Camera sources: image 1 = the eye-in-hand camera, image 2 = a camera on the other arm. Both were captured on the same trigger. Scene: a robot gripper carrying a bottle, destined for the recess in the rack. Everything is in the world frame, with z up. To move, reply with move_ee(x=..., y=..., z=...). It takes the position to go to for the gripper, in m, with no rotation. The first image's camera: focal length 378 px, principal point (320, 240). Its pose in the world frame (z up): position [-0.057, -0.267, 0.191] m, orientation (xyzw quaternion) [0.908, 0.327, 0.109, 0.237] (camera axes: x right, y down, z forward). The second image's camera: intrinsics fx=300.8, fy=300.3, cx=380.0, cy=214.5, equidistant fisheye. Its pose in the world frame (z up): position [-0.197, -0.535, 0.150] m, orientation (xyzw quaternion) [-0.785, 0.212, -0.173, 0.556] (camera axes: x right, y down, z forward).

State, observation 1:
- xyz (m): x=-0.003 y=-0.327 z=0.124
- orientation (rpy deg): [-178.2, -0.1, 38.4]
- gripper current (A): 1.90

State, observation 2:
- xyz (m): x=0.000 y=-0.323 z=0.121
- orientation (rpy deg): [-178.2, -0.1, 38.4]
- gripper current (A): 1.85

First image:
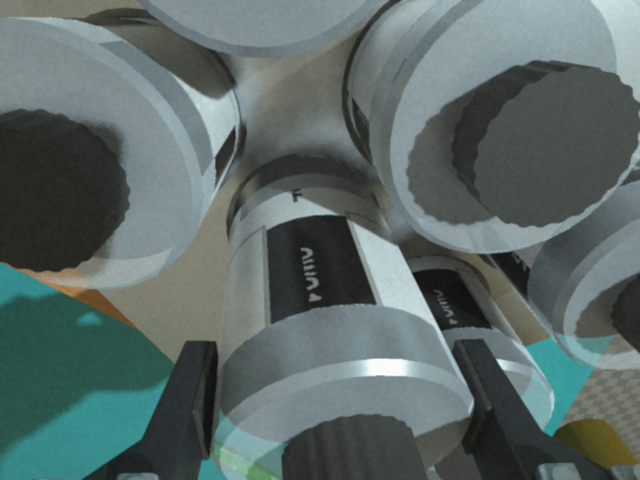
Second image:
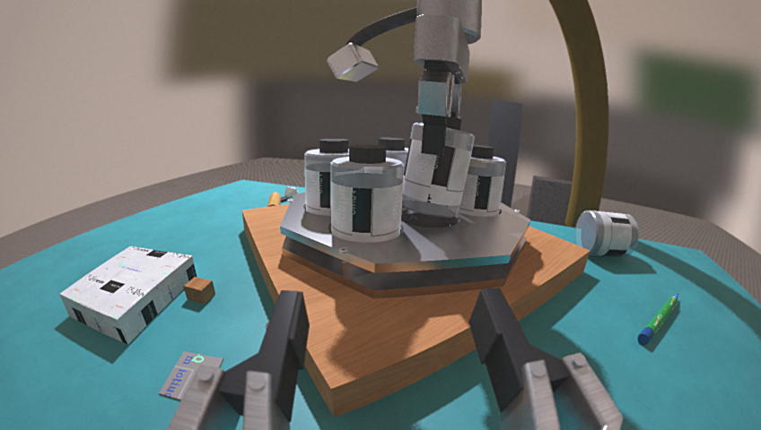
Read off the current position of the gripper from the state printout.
x=0.000 y=-0.323 z=0.121
